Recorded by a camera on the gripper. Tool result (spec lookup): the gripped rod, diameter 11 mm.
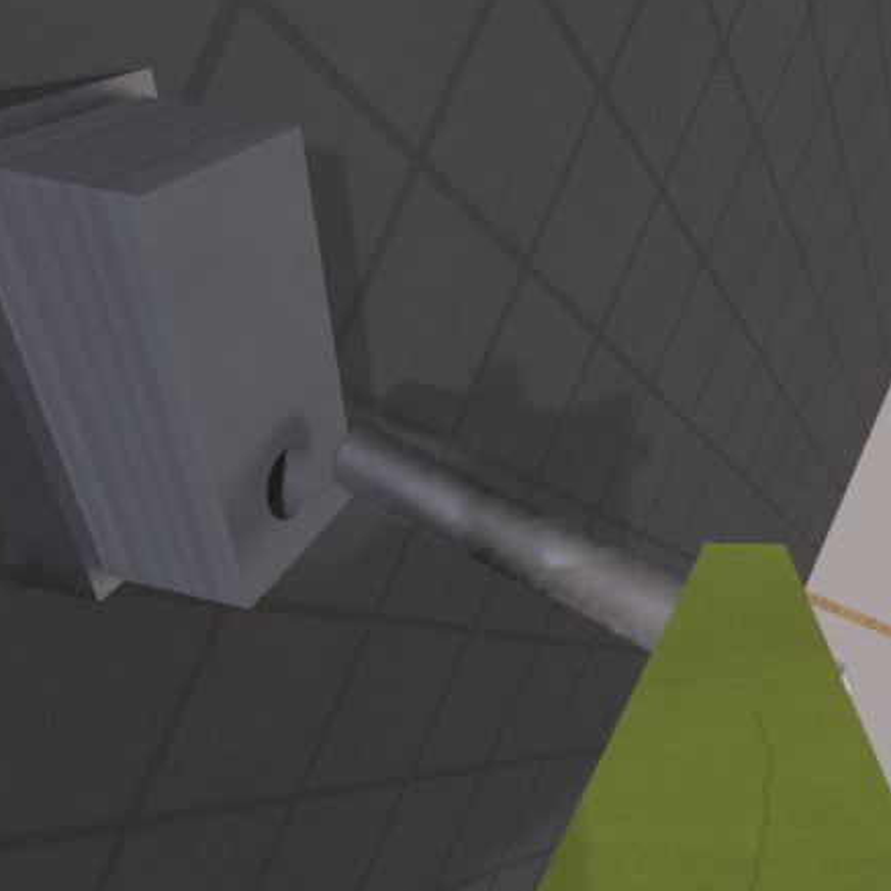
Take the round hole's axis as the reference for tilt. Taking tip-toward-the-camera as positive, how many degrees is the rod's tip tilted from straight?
-4 degrees
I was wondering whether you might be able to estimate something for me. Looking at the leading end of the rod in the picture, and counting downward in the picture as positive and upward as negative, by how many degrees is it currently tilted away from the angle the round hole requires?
-14°
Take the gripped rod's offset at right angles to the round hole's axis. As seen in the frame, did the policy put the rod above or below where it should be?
Above
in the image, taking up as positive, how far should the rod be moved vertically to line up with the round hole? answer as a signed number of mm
-6.4 mm
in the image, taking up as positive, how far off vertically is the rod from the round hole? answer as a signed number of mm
+6.4 mm
